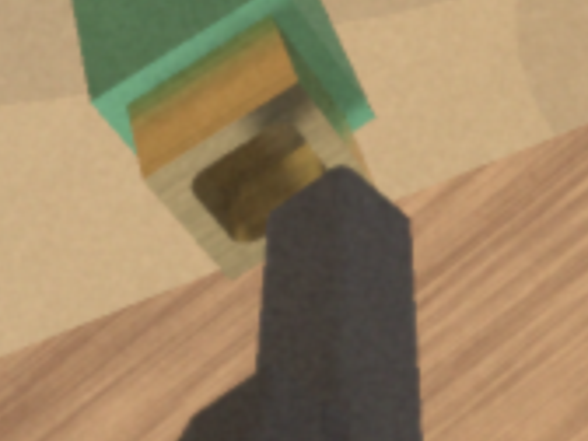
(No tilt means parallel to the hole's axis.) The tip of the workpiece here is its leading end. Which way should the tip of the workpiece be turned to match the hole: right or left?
Left

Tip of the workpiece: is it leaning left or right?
Right.

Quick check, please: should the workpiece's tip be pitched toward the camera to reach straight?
Yes

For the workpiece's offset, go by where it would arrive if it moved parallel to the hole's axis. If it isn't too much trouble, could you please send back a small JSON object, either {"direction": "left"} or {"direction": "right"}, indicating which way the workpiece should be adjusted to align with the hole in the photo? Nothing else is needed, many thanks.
{"direction": "left"}

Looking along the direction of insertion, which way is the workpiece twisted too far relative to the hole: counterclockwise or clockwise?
counterclockwise

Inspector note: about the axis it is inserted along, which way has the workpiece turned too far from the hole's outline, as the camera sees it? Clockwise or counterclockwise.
counterclockwise

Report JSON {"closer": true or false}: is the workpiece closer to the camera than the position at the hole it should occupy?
{"closer": true}

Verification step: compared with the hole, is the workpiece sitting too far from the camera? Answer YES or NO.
NO
